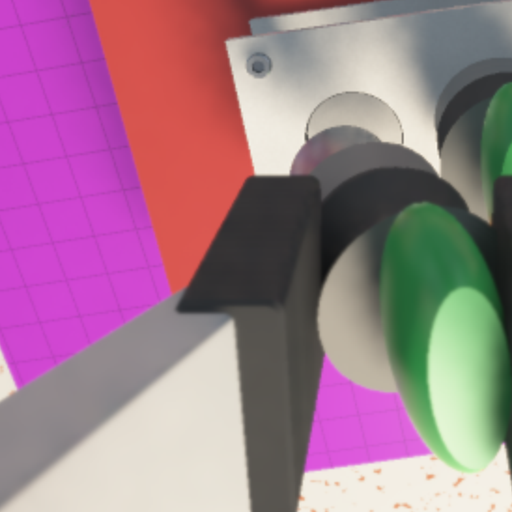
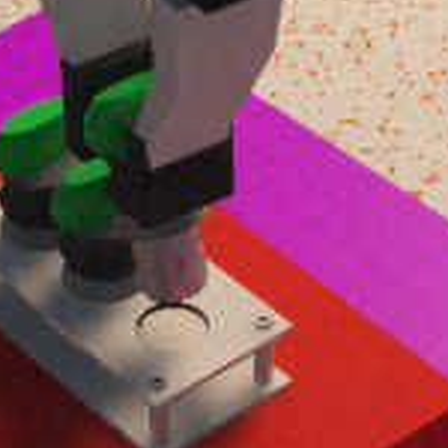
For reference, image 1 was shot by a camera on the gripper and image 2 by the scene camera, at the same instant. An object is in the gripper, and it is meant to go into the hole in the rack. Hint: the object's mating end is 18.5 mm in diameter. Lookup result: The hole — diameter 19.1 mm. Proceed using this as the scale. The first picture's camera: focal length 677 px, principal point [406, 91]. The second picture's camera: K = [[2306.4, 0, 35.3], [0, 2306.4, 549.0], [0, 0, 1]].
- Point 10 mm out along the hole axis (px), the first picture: [350, 158]
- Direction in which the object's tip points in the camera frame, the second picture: [0.23, 0.83, 0.50]
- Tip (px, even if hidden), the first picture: [338, 170]
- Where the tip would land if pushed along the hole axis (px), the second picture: [177, 328]
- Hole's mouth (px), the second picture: [172, 326]
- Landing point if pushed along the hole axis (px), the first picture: [345, 141]
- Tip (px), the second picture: [176, 288]
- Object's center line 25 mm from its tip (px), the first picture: [378, 234]
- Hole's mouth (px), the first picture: [354, 138]
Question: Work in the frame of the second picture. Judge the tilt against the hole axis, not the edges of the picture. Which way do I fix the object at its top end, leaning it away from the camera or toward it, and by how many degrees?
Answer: Toward the camera, 16°
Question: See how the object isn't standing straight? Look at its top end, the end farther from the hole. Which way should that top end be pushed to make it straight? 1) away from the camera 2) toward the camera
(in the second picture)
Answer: 2
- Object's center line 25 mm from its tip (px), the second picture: [157, 203]
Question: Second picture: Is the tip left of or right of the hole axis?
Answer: Right
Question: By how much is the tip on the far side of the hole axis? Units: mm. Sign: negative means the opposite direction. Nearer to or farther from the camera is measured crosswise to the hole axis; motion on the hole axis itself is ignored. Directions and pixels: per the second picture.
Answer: -1.2
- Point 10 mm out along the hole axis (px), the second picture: [171, 298]
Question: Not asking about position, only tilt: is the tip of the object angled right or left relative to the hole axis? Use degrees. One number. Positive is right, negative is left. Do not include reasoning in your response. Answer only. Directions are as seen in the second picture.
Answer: +10
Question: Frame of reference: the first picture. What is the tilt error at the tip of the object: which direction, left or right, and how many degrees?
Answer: Left, 18°
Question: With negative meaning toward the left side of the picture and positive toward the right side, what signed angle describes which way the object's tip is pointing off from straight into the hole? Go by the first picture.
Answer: -18°
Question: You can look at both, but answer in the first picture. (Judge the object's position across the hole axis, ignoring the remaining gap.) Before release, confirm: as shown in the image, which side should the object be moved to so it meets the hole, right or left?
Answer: Right
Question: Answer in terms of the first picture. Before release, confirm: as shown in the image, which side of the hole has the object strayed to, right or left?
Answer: Left
